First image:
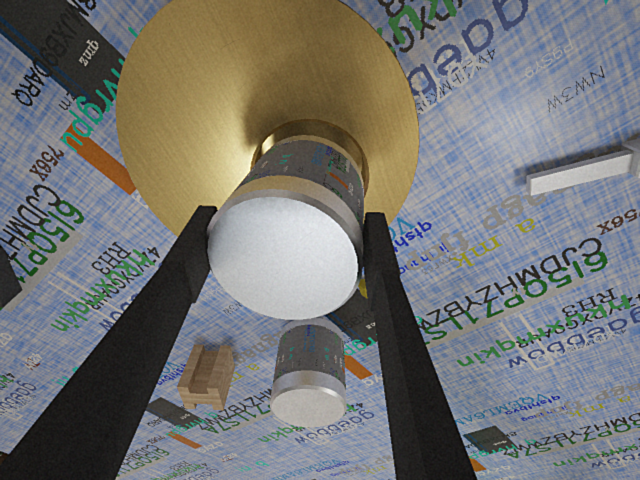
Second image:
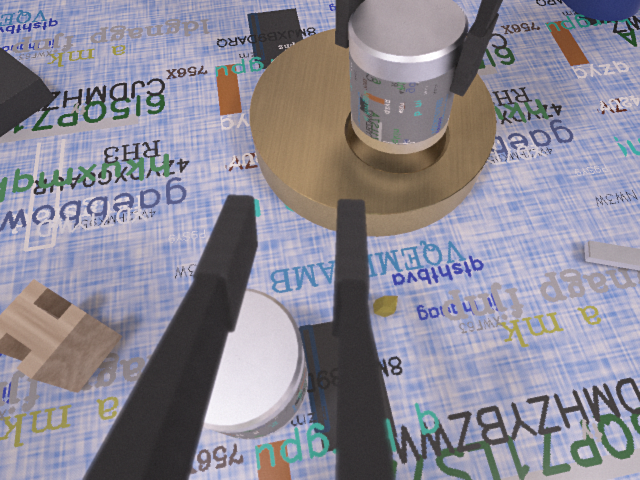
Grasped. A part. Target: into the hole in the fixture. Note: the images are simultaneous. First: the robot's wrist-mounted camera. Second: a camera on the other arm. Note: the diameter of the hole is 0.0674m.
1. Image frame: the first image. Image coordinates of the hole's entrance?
(309, 180)

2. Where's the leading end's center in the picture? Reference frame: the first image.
(308, 189)

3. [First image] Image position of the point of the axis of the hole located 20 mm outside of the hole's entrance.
(307, 195)

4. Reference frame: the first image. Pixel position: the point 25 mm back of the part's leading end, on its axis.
(300, 210)

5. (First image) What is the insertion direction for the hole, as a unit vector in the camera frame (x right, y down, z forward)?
[0.04, -0.56, 0.83]

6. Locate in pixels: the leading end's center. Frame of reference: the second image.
(398, 119)

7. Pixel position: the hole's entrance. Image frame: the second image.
(397, 130)

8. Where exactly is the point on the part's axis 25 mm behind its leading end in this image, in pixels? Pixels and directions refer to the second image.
(401, 89)

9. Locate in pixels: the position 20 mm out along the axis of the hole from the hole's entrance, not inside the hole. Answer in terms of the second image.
(401, 110)

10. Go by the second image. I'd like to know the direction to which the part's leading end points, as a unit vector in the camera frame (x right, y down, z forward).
[0.07, 0.52, 0.85]

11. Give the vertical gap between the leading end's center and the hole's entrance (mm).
11.6

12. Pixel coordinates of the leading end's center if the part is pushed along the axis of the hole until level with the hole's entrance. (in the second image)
(396, 131)

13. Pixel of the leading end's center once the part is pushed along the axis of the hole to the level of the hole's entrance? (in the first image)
(309, 181)

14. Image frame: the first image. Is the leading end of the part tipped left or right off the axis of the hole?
right

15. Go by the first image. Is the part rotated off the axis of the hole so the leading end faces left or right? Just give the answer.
right

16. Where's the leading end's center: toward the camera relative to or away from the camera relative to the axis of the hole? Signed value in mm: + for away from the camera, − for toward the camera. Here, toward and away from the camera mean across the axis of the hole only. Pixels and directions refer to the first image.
+0.7

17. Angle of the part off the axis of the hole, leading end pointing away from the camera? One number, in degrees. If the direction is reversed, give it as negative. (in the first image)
+1

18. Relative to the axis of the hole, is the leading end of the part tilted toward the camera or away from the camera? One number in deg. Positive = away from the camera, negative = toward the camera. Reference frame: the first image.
+1

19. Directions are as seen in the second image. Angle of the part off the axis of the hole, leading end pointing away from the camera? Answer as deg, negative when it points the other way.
-3
